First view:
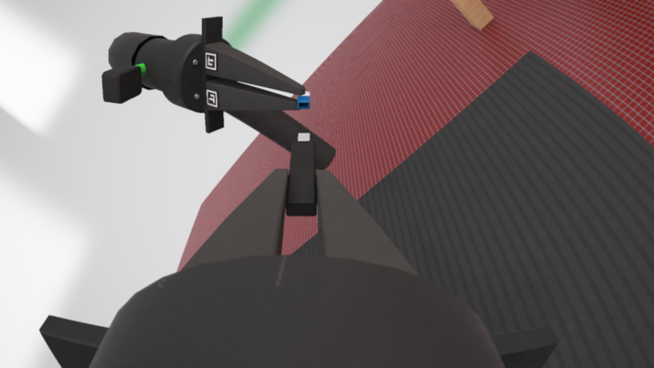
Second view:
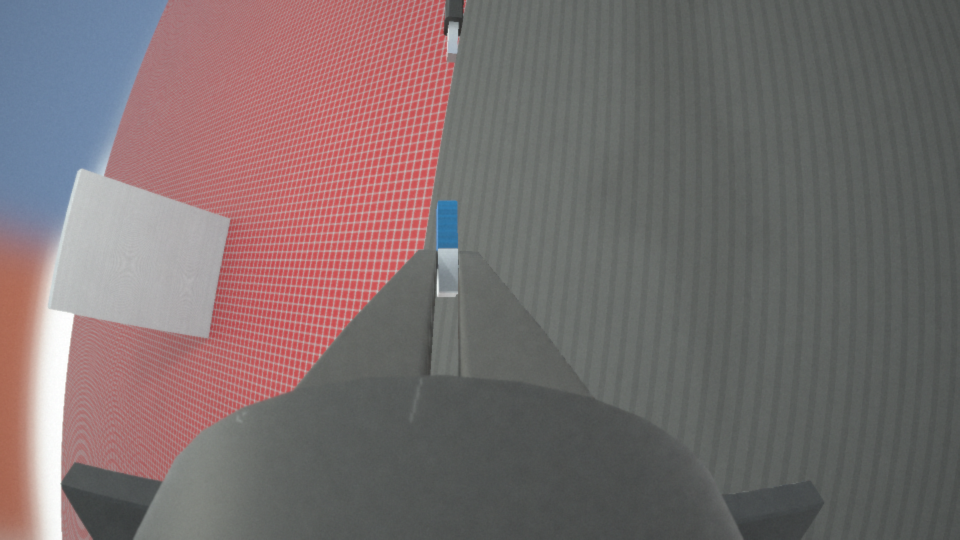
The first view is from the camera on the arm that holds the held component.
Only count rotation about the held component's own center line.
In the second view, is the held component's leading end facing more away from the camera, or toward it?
toward
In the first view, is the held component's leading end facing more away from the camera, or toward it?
away
